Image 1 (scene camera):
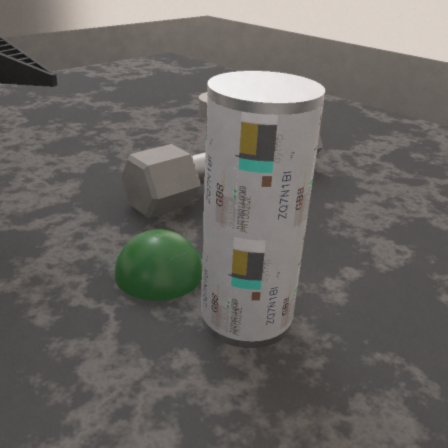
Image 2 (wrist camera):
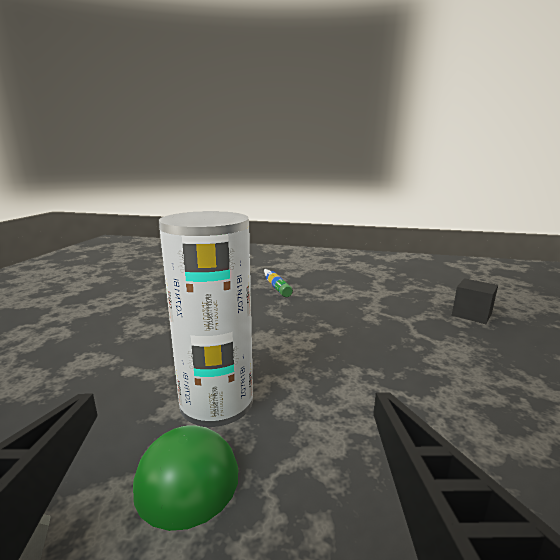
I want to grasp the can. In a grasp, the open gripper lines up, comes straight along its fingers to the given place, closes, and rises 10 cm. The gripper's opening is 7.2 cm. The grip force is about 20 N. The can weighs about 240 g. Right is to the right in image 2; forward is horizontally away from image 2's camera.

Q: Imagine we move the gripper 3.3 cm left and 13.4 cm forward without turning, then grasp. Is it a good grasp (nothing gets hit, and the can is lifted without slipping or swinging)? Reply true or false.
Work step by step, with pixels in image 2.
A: Open fingertips: [147, 257] and [266, 257]
Their height above the table: 11.1 cm
Way in: clear.
The fingers overlap it by 1.9 cm from their tips.
Width at the pads: 5.0 cm
Once gripped, the pads press on it about 20° from head-on.
Weight: about 240 g
Center of mass: [211, 318]
The pads can hold that.
Answer: true

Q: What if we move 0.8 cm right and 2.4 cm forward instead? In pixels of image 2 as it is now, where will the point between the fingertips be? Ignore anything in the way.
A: [269, 354]

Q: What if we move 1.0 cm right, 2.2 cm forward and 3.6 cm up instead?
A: [274, 248]
